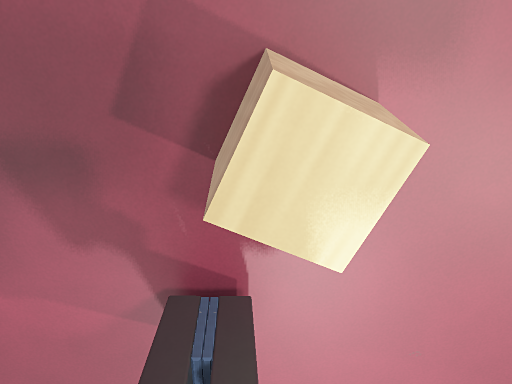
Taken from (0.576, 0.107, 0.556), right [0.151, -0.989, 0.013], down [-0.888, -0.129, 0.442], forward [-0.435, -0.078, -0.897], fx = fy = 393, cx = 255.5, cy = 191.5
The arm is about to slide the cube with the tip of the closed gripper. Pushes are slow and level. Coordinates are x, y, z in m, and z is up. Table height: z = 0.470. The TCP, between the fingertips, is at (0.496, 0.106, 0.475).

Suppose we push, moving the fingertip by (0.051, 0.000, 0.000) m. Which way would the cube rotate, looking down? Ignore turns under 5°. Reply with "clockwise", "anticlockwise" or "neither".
clockwise
